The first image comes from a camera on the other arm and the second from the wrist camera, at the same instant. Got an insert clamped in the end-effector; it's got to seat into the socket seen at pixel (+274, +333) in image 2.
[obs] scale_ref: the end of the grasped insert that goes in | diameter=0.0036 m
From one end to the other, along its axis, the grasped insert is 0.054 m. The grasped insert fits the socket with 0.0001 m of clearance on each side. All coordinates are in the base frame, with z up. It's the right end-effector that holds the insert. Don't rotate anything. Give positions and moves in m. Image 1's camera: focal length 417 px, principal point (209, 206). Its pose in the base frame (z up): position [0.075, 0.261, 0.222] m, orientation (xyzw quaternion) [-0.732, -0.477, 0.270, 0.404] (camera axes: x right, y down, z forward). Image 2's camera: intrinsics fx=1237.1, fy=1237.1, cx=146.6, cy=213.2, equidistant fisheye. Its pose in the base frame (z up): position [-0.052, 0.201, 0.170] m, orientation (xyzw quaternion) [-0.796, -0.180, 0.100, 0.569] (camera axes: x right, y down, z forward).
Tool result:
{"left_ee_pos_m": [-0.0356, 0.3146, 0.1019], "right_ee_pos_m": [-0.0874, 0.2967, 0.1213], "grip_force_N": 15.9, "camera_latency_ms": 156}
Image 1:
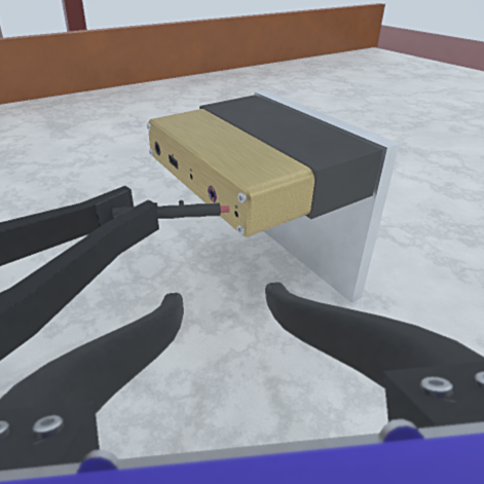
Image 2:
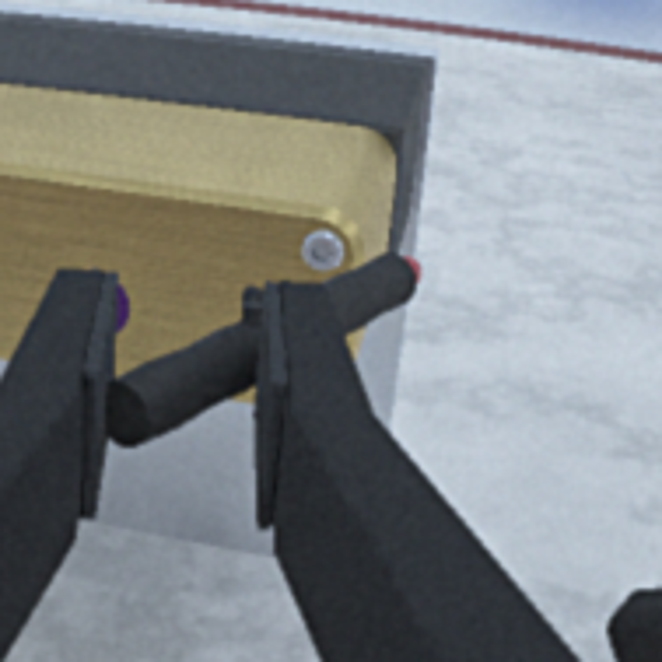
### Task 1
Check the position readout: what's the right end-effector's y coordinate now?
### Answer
0.2967 m

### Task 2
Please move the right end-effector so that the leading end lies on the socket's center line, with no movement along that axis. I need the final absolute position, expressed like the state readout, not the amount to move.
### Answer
[-0.1052, 0.2945, 0.1029]
